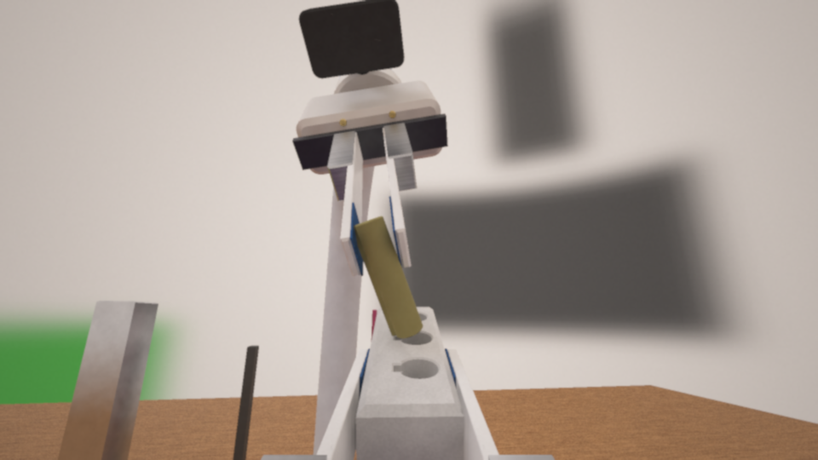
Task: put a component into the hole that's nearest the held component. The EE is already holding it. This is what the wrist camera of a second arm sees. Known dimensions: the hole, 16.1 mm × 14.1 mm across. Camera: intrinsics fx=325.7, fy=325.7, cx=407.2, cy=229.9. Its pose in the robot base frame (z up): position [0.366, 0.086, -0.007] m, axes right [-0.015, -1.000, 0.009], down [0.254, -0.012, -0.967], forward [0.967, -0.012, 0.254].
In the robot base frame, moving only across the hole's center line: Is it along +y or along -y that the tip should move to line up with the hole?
-y
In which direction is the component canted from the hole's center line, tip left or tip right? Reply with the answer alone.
right
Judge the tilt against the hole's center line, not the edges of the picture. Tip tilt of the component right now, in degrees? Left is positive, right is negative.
-20°
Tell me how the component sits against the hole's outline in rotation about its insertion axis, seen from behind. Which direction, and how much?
Clockwise, 16 degrees
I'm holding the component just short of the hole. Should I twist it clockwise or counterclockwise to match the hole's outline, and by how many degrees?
Counterclockwise, 16 degrees.
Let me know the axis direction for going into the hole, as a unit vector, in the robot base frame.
[0.35, -0.01, -0.94]
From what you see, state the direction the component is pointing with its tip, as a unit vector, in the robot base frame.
[0.34, -0.35, -0.87]
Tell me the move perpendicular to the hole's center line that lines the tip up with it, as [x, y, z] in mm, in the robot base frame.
[0.2, -2.4, 0.1]
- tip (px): [410, 331]
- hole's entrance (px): [415, 337]
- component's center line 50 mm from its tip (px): [369, 223]
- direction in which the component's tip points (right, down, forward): [0.34, 0.94, 0.11]
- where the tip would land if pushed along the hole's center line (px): [410, 337]
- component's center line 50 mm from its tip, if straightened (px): [410, 216]
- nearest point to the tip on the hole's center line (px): [415, 331]
